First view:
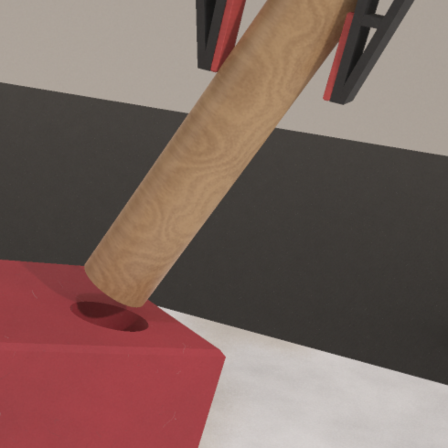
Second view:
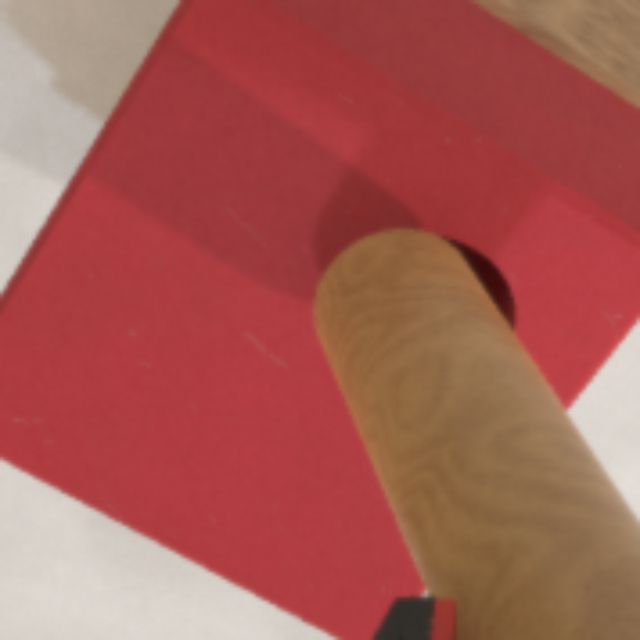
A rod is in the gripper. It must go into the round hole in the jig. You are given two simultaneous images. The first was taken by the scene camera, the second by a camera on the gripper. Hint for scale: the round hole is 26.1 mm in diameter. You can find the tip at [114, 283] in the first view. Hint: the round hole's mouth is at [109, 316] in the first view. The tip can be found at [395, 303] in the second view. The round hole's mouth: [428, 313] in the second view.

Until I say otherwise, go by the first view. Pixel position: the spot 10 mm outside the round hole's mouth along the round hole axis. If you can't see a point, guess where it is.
[116, 287]
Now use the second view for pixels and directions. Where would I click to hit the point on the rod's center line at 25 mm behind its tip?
[440, 386]
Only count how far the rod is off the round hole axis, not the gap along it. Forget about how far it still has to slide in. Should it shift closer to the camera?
No
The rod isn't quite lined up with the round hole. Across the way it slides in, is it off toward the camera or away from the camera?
toward
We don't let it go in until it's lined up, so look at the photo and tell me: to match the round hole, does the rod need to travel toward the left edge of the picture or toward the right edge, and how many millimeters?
Toward the right edge, 5.1 mm
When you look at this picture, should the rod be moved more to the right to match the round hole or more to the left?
right
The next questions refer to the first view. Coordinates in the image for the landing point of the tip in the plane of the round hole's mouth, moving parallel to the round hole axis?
[108, 309]
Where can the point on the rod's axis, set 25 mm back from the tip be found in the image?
[157, 223]
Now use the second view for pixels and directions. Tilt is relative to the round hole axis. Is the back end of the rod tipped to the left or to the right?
right
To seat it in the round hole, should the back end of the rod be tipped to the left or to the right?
left
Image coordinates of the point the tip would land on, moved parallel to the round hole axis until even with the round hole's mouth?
[403, 275]
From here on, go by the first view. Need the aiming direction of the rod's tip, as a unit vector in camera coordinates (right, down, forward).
[-0.50, 0.73, 0.46]
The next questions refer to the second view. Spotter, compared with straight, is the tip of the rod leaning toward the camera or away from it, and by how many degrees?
Away from the camera, 6.7°
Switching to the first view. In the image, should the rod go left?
No
